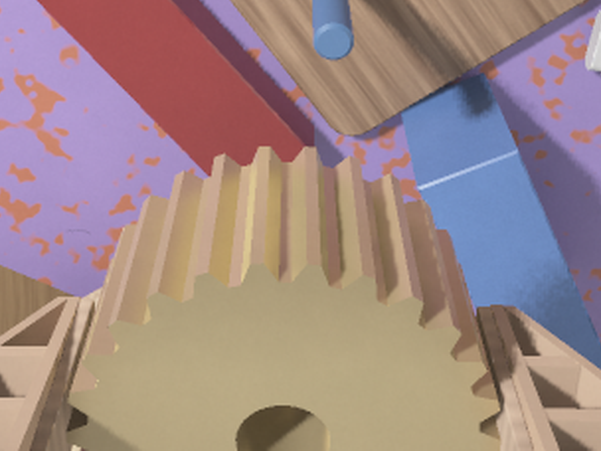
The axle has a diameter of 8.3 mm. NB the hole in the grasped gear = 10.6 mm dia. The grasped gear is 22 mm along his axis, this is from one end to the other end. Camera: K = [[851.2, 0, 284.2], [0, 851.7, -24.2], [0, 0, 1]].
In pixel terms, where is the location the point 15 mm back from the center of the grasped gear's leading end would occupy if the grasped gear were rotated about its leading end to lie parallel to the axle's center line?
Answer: (282, 388)
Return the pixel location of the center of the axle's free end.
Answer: (333, 43)
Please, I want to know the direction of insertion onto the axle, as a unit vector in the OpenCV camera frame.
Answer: [0.02, -0.35, 0.94]
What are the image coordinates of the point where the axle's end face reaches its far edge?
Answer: (333, 58)
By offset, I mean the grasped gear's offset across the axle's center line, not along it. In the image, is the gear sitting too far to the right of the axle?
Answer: No
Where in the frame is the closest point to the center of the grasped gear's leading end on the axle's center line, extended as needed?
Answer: (349, 246)
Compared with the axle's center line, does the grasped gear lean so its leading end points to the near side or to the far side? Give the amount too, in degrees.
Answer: Far side, 0.1 degrees
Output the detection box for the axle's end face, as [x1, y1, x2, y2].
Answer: [317, 28, 350, 58]
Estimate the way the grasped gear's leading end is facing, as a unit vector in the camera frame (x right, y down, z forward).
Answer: [0.01, -0.35, 0.94]
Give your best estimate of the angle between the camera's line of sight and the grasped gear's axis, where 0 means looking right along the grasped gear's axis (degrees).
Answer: 41.0 degrees
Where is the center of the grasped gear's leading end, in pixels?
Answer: (285, 300)
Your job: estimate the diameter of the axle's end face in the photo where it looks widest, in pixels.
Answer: 33 px
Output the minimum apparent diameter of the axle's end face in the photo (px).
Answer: 29 px
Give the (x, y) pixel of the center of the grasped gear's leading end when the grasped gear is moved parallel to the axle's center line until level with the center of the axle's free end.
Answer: (291, 83)
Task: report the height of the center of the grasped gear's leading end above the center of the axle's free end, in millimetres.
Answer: 63.6 mm
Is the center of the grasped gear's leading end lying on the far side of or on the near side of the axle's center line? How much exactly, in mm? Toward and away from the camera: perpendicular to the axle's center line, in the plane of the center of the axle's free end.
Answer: Far side, 8.8 mm
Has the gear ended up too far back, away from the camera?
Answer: Yes
